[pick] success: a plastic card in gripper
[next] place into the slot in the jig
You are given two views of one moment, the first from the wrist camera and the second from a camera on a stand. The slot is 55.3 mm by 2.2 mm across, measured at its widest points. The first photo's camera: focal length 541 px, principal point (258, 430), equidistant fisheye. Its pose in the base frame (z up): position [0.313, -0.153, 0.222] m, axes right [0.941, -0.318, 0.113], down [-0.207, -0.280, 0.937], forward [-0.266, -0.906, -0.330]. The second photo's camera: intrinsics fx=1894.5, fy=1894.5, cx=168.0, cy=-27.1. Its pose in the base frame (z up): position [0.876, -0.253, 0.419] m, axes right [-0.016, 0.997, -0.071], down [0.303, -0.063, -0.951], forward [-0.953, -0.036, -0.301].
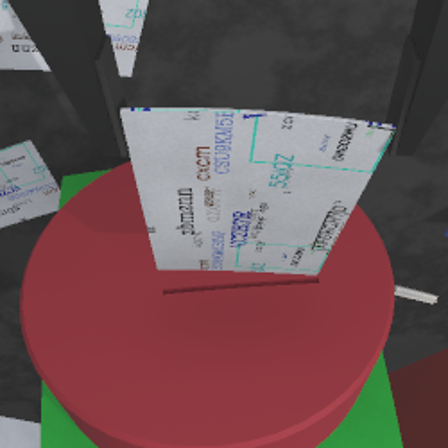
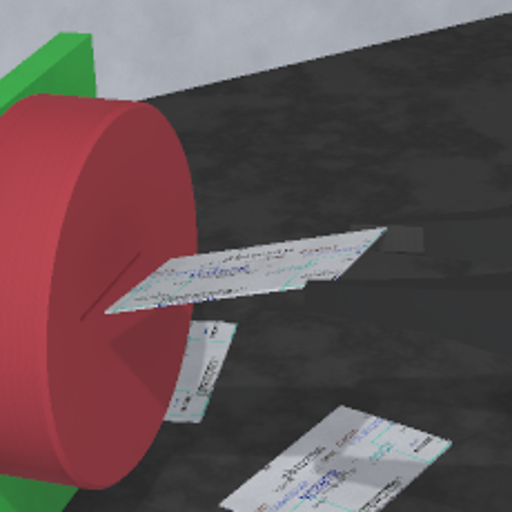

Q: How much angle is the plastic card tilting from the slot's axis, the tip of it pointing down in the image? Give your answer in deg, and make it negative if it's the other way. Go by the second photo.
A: 13
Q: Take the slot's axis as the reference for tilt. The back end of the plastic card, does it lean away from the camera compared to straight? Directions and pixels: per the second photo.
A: No
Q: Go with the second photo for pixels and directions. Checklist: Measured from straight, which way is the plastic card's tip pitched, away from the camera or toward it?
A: The tip is pitched 8° away from the camera.
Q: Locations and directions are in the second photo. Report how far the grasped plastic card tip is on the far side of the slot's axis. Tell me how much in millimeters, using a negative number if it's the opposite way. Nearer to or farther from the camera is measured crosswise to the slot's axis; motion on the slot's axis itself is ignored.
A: 1
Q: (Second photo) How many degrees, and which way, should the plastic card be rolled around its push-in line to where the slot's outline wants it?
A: 6° counterclockwise.
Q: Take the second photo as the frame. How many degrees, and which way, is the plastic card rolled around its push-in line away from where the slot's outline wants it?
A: 6° clockwise.
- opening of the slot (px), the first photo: (241, 285)
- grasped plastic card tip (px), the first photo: (237, 270)
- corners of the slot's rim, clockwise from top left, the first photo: (163, 289), (318, 277), (319, 282), (163, 294)
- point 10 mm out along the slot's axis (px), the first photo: (242, 268)
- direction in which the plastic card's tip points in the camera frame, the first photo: [-0.09, 0.08, 0.99]
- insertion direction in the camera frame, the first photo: [-0.04, 0.34, 0.94]
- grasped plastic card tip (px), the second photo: (138, 285)
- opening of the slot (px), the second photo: (112, 285)
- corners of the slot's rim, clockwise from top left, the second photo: (142, 248), (142, 254), (80, 324), (80, 318)
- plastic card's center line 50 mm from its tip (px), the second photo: (264, 267)
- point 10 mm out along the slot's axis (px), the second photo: (138, 288)
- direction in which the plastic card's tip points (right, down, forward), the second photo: [-0.87, 0.20, 0.46]
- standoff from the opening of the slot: 9 mm
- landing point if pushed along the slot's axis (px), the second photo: (114, 282)
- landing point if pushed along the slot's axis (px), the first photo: (237, 285)
